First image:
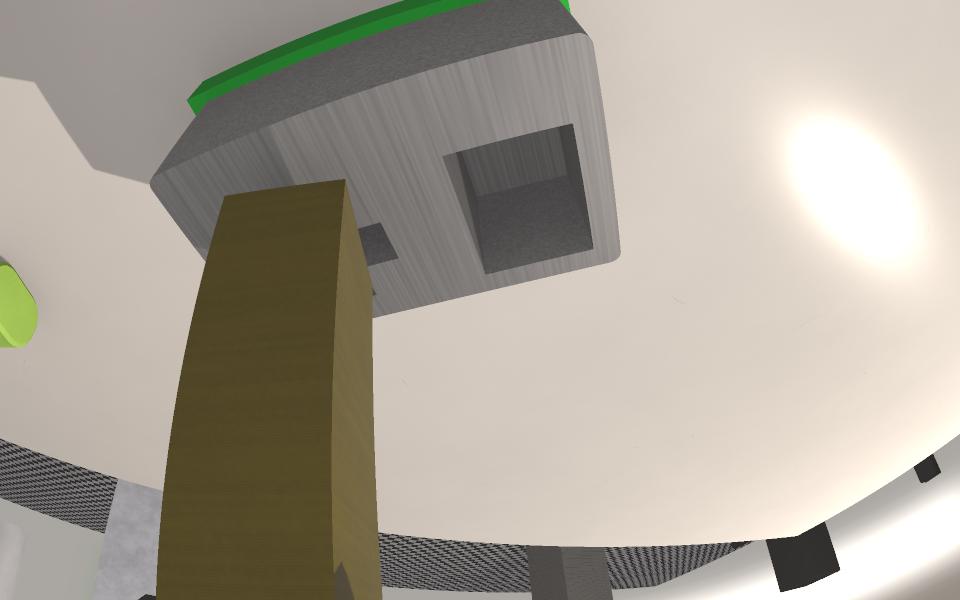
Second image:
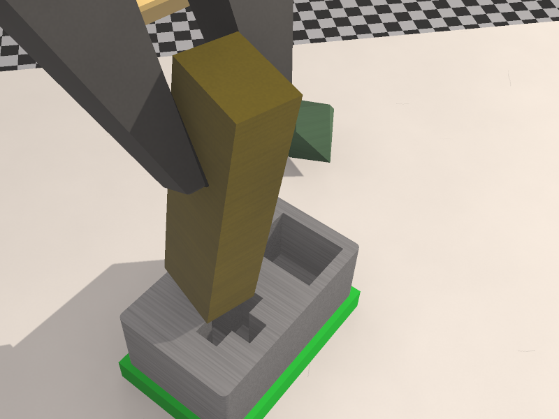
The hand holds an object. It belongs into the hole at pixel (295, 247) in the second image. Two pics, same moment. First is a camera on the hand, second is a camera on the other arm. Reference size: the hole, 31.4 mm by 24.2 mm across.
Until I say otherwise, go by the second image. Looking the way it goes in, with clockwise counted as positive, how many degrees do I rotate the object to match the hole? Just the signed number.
-14
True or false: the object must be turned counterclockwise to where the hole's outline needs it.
True
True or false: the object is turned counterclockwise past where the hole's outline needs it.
False
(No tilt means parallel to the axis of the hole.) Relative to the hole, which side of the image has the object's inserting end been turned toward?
Left
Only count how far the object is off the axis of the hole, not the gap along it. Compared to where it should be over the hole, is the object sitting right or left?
left
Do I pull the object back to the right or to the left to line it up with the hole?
right
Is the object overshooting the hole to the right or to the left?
left
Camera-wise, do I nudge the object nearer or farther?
farther
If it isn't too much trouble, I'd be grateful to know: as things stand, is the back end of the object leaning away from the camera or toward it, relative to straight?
Toward
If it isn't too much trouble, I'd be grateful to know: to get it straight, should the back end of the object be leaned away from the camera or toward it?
Away
